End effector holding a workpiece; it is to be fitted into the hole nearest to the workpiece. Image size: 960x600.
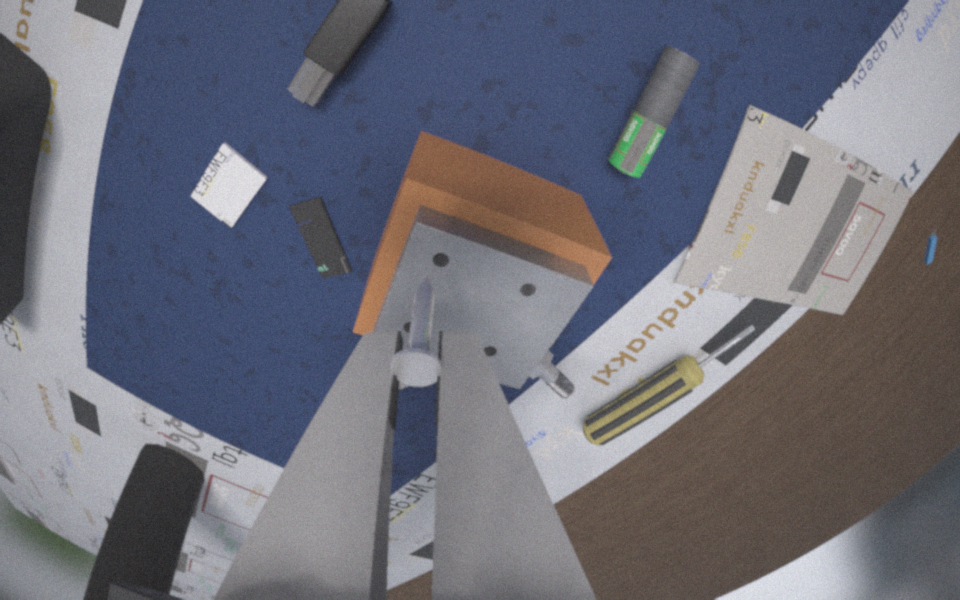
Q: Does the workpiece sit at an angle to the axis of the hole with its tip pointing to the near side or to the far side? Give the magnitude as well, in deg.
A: 1° to the near side
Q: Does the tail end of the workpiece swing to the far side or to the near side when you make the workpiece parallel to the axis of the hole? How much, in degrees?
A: 1° to the near side
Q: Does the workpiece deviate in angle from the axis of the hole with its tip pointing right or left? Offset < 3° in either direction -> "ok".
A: ok
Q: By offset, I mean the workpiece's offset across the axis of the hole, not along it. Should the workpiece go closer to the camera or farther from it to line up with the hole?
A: Farther
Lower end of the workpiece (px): (427, 276)
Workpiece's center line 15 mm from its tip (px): (421, 320)
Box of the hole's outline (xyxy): [432, 252, 449, 267]
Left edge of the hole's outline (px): (432, 259)
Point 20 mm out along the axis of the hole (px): (437, 304)
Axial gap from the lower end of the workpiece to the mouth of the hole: 21.3 mm
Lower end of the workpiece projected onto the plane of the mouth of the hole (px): (432, 231)
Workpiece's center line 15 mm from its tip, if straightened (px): (422, 319)
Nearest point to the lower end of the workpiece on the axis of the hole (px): (437, 308)
